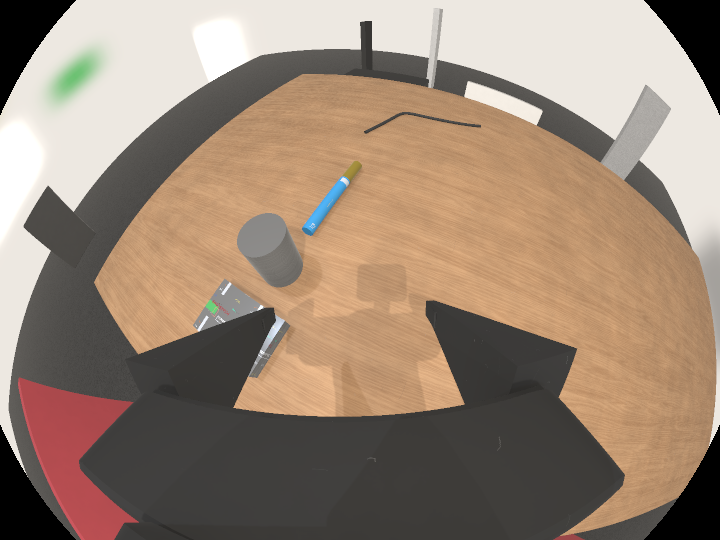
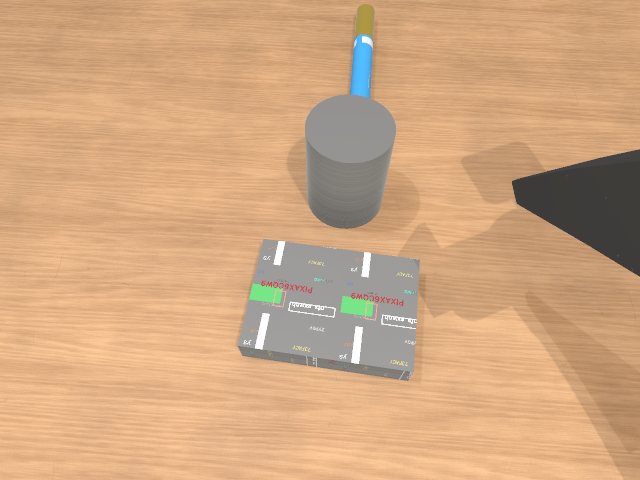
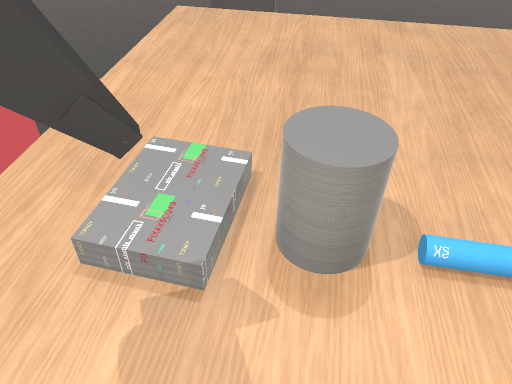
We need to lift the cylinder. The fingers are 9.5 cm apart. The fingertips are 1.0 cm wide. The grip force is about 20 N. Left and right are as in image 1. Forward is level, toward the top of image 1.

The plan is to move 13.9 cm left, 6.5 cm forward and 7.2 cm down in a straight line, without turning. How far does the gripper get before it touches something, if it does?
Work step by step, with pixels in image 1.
Path of the gripper's tip: (348, 312) to (231, 272)
Height above the table: 10.4 cm to 3.2 cm
After 15.4 cm, a finger hits the cylinder at (276, 268).
Answer: About 15.4 cm
